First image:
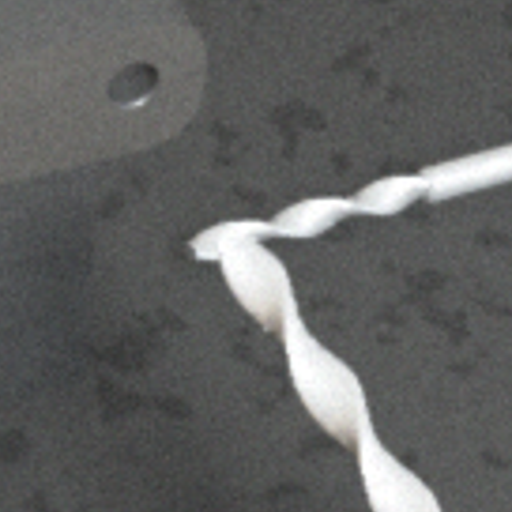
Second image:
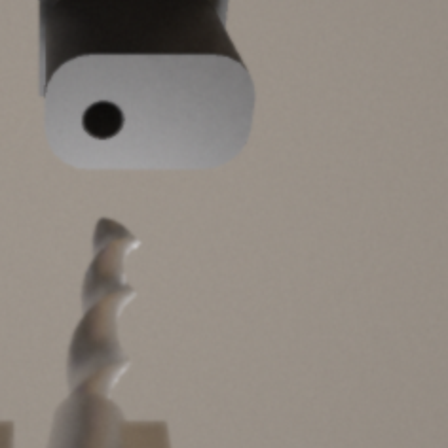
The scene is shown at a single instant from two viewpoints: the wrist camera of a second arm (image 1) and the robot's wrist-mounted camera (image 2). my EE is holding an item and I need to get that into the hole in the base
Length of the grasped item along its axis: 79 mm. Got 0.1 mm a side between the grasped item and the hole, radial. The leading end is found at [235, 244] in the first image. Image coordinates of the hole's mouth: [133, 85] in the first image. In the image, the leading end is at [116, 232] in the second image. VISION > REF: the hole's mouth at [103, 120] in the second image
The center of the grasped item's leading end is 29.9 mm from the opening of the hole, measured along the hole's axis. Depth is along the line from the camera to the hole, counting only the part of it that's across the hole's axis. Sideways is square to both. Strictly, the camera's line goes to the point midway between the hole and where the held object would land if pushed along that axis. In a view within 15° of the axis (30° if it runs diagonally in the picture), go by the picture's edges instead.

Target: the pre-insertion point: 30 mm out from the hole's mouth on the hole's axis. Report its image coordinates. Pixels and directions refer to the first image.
[235, 259]
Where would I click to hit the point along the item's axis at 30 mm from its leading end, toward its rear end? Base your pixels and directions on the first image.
[378, 465]
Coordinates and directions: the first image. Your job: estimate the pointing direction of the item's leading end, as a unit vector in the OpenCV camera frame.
[-0.47, -0.75, 0.46]
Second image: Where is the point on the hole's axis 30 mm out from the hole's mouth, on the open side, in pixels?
[115, 217]
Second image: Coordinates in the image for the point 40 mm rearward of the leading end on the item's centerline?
[92, 398]
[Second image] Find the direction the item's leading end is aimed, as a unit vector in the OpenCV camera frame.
[0.13, -0.34, 0.93]
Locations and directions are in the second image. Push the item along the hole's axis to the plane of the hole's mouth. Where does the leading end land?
[104, 134]
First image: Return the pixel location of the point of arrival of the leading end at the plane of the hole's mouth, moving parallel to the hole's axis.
[132, 70]
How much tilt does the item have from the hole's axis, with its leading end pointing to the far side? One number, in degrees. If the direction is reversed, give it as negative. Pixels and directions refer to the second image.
12
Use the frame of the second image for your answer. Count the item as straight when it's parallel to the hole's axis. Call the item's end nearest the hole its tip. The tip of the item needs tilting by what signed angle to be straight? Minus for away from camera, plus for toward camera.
+12°
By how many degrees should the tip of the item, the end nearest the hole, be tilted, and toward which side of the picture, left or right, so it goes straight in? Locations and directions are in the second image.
6° to the left
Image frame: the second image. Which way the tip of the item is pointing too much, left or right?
It points too much to the right.
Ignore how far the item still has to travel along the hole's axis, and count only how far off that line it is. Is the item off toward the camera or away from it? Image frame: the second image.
away
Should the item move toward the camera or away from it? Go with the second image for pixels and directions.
toward
